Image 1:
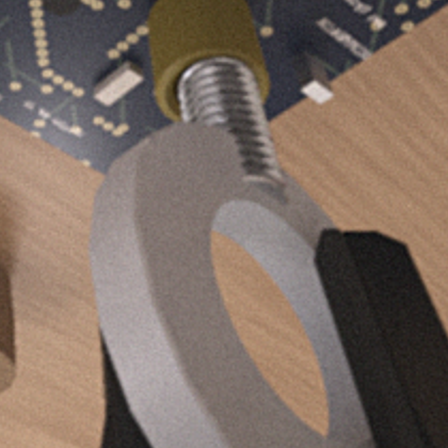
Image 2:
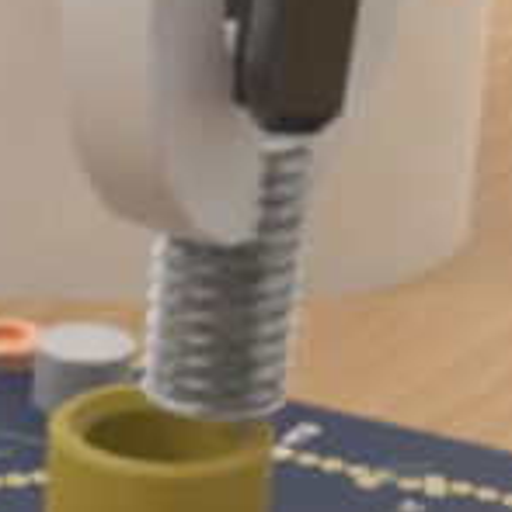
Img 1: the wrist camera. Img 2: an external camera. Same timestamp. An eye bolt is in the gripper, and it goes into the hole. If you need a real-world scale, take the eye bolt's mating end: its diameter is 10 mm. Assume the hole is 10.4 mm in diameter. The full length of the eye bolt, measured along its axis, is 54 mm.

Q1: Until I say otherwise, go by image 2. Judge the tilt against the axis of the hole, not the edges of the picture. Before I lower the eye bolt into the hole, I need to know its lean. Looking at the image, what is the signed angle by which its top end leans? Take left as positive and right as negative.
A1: -2°

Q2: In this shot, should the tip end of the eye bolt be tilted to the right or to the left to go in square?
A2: It should be tilted to the right.
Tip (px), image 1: (216, 83)
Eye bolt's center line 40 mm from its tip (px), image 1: (288, 395)
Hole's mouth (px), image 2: (161, 424)
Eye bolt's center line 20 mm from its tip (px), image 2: (242, 111)
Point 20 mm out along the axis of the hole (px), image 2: (179, 141)
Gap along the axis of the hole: 1.8 mm
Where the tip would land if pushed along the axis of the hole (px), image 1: (214, 73)
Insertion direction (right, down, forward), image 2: [-0.02, 0.89, 0.46]
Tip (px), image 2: (214, 395)
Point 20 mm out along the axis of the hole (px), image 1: (237, 219)

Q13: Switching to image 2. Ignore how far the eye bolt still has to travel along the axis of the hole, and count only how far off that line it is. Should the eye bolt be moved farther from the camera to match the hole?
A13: No

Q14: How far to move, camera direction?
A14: 1.2 mm toward the camera.
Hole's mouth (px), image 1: (212, 92)
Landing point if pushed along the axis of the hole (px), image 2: (212, 420)
